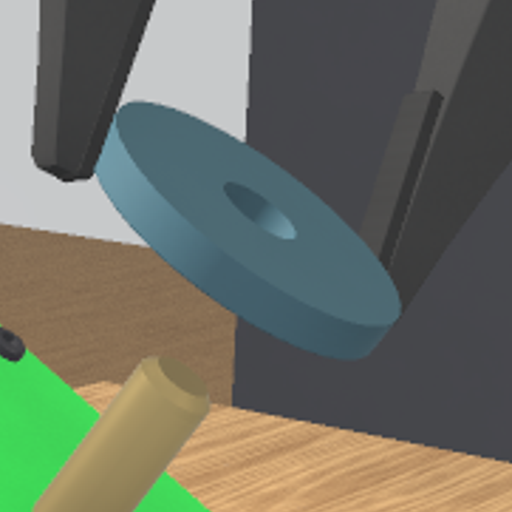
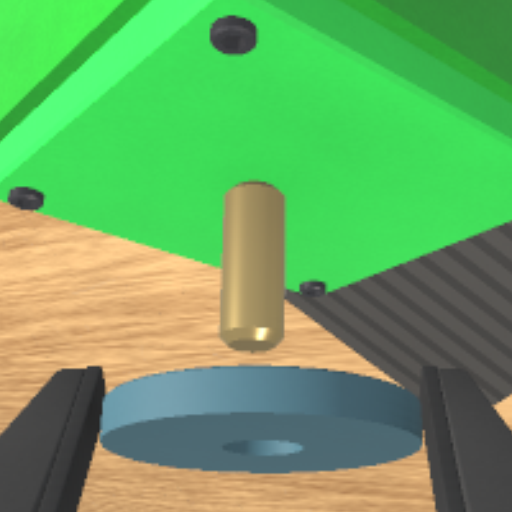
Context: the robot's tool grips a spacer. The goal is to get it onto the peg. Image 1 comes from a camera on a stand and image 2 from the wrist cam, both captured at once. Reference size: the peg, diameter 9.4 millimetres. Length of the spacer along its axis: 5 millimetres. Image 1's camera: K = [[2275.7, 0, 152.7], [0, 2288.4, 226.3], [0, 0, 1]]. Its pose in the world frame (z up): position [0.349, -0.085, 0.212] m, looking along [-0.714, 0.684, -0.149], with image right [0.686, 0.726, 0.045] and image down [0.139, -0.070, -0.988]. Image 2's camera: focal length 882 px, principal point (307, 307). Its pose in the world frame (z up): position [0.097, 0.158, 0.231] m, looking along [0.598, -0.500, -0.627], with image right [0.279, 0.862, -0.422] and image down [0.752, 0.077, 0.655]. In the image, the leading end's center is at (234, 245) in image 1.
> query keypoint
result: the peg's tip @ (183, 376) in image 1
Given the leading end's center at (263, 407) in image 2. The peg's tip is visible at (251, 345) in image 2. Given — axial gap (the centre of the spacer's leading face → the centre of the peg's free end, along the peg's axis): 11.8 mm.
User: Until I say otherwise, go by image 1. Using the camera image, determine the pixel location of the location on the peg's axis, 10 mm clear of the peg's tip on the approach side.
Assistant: (234, 308)
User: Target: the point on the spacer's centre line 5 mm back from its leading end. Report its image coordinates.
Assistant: (259, 211)
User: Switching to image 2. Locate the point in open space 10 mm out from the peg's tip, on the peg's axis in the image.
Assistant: (250, 414)
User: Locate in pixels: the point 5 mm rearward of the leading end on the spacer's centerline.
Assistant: (262, 447)
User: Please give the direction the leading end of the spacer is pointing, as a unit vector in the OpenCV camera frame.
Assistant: [0.00, -0.94, 0.34]
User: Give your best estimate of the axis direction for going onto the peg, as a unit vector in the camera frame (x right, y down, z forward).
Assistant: [0.00, -0.94, 0.34]
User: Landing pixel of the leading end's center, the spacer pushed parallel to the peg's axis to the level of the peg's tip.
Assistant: (264, 318)
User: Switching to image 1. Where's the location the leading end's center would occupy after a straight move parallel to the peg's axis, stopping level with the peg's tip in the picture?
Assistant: (175, 323)
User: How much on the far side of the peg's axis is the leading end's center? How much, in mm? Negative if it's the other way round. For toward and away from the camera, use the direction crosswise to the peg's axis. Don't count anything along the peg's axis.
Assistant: 12
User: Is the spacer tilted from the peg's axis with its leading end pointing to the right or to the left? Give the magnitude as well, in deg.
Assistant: 0 deg
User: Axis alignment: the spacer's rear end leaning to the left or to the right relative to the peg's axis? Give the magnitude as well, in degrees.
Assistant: 0 deg
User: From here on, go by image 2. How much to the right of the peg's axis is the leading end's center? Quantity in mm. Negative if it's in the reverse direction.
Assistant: 2
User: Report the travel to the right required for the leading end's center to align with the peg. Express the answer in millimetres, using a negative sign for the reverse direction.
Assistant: -2
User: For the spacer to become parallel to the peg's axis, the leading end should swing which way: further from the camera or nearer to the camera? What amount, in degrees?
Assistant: 0 deg
